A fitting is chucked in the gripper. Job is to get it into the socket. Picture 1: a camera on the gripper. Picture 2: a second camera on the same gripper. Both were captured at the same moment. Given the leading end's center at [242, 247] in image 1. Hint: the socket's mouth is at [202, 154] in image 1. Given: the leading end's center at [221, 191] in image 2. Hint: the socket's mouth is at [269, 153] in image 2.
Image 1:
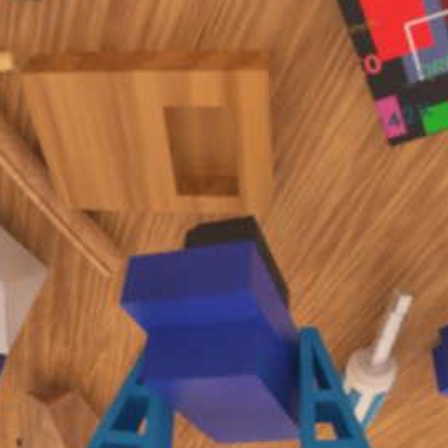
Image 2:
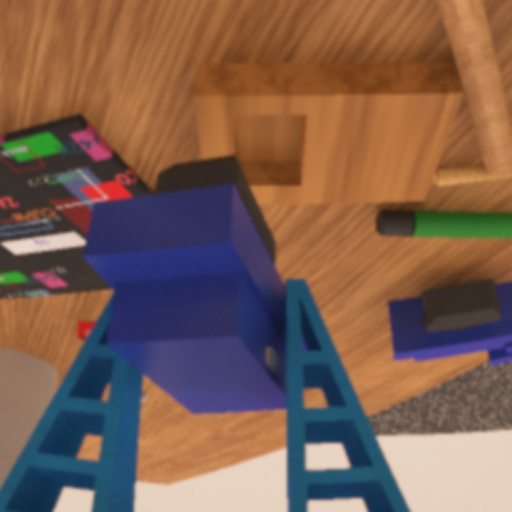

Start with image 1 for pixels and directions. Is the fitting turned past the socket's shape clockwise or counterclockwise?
counterclockwise

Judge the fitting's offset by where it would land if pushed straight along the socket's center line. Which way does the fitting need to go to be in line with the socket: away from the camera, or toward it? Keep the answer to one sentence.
It needs to go toward the camera.

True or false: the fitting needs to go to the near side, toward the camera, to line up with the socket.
True

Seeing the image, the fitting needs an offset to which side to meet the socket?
The left

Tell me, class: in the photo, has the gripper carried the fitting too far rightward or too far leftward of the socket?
It has carried it too far rightward.

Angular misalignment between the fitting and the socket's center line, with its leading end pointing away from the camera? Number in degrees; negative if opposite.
-4

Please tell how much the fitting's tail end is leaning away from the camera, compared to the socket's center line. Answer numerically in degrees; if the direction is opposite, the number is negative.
4

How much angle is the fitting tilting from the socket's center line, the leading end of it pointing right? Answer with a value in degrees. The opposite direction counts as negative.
-1

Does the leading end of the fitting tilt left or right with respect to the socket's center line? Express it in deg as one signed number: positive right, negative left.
-1

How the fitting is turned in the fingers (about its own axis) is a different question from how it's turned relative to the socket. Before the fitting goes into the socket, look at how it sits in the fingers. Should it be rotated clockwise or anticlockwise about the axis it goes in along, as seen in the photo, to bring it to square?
It should be rotated clockwise.

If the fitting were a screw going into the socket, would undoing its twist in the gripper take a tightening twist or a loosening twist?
It would take a tightening twist of 15 degrees.
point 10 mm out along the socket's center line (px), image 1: [198, 180]
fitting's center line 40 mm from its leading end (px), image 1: [233, 401]
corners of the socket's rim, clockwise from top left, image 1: [162, 105], [233, 105], [239, 196], [177, 195]
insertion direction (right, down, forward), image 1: [0.00, -0.59, 0.81]
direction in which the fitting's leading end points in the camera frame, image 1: [0.00, -0.64, 0.77]
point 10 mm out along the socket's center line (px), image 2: [270, 186]
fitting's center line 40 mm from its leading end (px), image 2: [212, 365]
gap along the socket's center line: 19.9 mm
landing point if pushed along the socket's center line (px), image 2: [224, 120]
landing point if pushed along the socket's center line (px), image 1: [246, 191]

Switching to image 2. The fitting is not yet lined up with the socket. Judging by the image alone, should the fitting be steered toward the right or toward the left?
Toward the right

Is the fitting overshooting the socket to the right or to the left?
left
